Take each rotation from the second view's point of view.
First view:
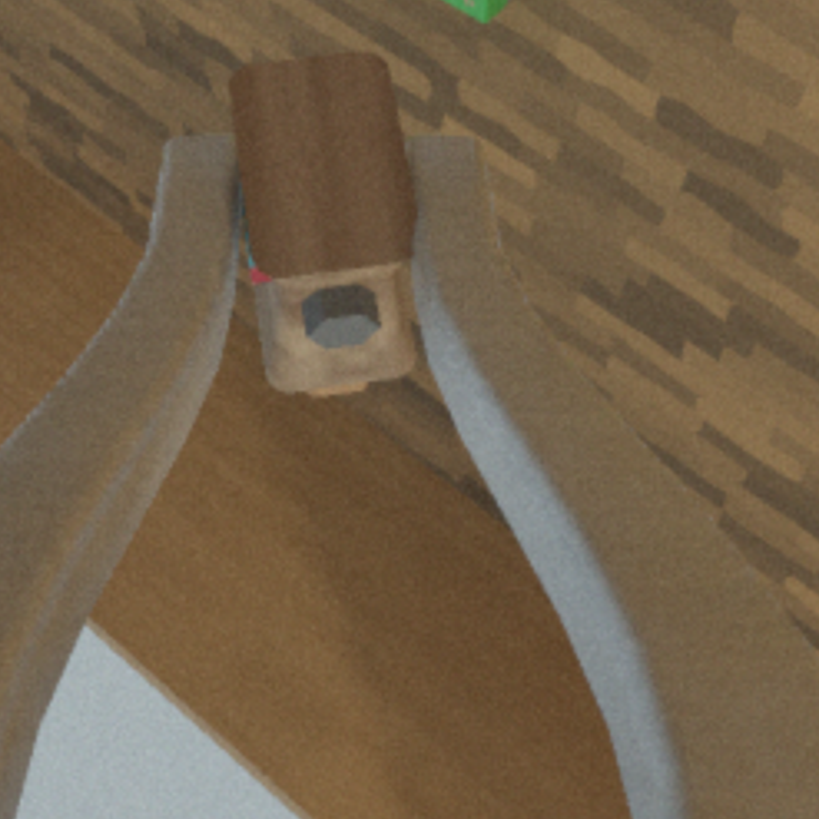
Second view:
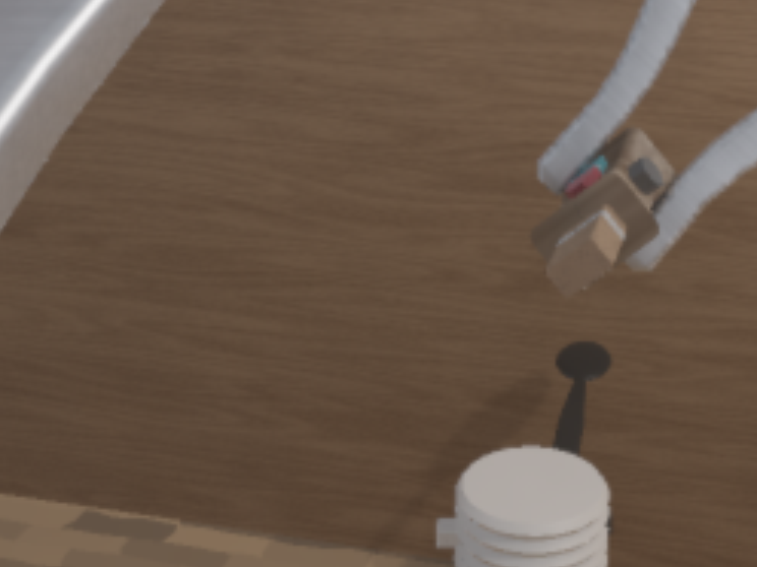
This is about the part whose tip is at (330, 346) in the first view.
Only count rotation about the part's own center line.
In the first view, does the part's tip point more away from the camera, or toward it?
away
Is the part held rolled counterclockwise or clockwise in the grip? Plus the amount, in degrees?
clockwise, 8 degrees
